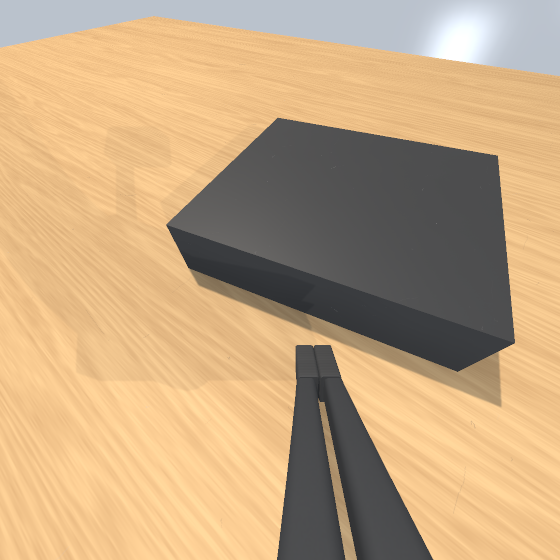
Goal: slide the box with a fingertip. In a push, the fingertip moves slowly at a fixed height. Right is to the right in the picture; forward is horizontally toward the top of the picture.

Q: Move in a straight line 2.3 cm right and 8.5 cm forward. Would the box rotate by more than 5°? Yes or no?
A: No

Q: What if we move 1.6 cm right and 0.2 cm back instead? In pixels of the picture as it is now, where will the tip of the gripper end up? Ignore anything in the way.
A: (341, 360)

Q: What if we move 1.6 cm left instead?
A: (286, 356)

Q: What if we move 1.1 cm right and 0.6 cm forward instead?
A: (331, 345)

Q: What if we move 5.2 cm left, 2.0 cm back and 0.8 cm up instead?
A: (215, 390)
